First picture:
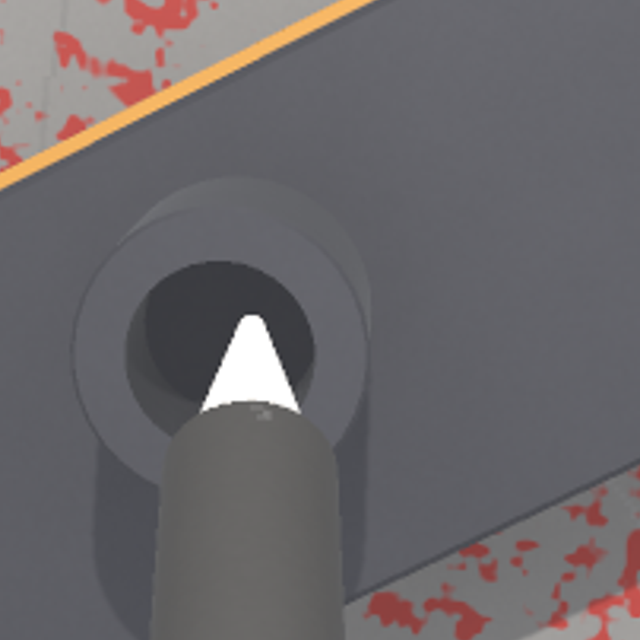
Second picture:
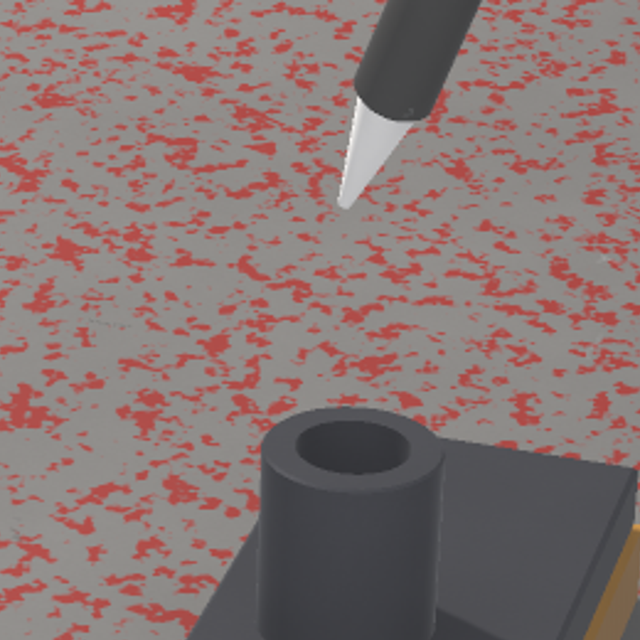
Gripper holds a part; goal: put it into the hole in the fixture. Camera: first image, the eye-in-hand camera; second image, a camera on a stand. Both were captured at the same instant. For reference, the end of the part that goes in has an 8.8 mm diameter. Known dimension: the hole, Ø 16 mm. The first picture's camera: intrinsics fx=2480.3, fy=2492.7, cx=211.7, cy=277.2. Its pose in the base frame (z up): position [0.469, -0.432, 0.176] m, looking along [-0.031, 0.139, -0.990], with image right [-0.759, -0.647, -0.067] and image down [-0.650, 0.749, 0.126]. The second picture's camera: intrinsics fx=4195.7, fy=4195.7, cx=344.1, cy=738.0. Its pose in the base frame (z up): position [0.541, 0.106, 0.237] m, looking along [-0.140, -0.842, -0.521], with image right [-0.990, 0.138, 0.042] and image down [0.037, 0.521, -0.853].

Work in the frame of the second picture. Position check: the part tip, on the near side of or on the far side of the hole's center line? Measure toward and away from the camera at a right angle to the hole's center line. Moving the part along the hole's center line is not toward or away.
Far side
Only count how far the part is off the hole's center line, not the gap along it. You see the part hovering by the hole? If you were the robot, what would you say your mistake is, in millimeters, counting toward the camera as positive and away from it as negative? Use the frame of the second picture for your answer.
-8 mm
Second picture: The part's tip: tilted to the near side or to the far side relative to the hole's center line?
Far side
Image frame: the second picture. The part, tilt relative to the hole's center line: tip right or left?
Left
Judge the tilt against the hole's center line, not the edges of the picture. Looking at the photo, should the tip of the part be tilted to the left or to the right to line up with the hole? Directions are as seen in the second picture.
To the right.
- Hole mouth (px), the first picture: [219, 356]
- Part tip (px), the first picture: [251, 326]
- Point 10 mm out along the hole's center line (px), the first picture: [211, 376]
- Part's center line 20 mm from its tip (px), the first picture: [249, 483]
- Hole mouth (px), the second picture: [353, 447]
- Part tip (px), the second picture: [344, 204]
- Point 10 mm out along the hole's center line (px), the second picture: [356, 381]
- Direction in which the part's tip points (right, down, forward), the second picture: [-0.34, 0.68, 0.66]
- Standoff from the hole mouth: 32 mm
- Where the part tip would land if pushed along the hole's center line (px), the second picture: [334, 419]
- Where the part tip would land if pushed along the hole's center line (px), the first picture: [271, 269]
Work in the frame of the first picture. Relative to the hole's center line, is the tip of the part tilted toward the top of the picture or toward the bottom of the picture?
Up
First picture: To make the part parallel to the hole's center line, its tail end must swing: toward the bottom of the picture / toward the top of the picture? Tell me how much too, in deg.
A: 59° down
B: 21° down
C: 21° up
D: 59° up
C
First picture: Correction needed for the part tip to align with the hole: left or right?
Left
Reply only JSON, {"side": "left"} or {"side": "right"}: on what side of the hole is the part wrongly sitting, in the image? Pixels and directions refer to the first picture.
{"side": "right"}
